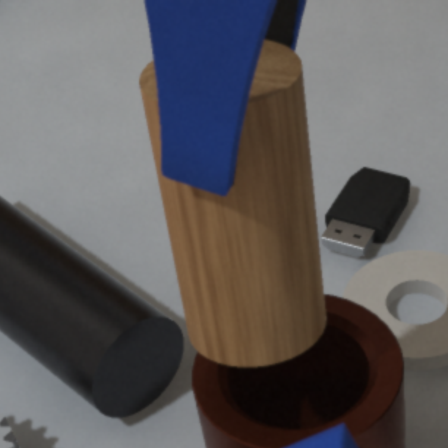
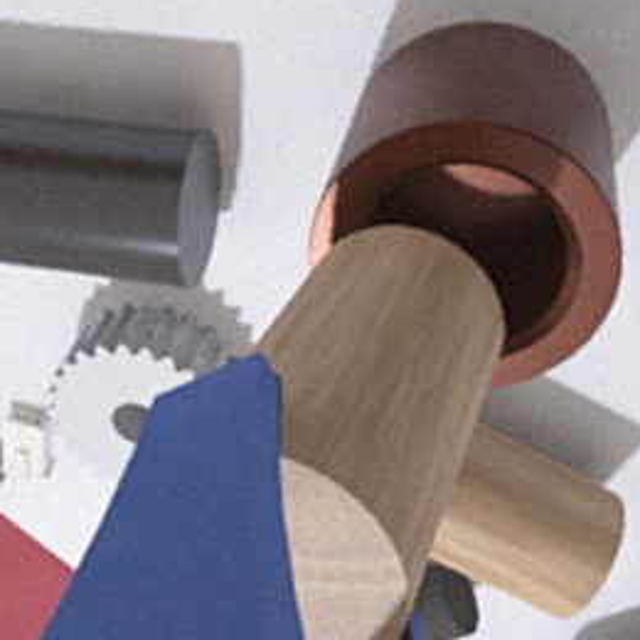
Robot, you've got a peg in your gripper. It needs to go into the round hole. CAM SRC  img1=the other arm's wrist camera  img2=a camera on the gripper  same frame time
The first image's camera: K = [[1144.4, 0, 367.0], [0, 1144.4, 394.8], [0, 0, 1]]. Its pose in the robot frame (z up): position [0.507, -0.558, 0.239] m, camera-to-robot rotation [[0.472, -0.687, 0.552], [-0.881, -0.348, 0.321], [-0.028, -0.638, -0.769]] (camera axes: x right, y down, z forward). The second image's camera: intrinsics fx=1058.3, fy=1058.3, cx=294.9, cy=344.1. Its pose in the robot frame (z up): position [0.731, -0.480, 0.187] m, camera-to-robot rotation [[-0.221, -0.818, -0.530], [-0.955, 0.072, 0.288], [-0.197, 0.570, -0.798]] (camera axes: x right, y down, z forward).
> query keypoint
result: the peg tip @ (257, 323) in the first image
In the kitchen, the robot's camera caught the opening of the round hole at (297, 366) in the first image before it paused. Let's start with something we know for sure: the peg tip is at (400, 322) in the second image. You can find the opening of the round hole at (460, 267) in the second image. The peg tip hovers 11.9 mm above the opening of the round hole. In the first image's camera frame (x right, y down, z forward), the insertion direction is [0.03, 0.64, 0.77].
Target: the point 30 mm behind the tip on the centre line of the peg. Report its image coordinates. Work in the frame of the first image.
(240, 205)

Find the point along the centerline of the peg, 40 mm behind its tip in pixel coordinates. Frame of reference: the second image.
(319, 471)

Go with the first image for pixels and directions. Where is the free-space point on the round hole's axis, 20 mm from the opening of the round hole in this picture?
(290, 305)

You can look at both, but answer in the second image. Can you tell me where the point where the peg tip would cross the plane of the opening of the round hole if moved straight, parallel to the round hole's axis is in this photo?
(409, 280)

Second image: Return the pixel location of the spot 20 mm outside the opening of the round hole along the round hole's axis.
(450, 340)

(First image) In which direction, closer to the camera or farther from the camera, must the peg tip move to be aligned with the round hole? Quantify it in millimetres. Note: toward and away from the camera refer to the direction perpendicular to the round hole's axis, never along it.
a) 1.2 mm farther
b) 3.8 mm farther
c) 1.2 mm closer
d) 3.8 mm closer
d

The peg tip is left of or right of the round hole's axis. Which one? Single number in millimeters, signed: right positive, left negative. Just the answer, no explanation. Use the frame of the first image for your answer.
-7.7

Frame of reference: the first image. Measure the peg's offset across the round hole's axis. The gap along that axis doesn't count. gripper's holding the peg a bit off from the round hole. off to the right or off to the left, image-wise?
to the left

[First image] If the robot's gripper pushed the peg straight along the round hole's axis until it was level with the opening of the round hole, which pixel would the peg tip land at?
(262, 358)

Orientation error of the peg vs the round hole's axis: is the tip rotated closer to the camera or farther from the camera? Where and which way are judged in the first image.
closer

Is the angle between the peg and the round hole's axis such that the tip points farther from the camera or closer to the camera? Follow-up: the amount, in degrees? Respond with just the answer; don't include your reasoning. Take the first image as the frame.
closer, 10 deg
